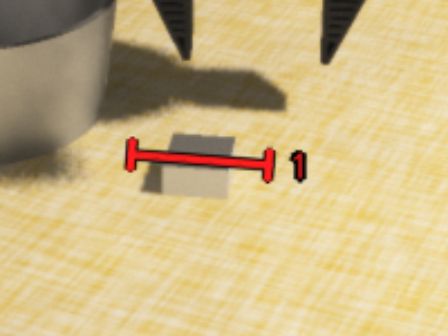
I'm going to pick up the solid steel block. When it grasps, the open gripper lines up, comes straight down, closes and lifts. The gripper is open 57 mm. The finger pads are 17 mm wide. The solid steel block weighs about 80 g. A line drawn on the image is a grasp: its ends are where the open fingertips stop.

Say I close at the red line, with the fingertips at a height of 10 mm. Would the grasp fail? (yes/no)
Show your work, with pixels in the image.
Open fingertips: (131, 154) and (268, 165)
Way in: clear.
The fingers overlap it by 4 mm from their tips.
Width at the pads: 26 mm
Once gripped, the pads press on it head-on.
Weight: about 80 g
Center of mass: (199, 165), 1 mm horizontally from the middle of where it's gripped
The pads can hold that.
Answer: no
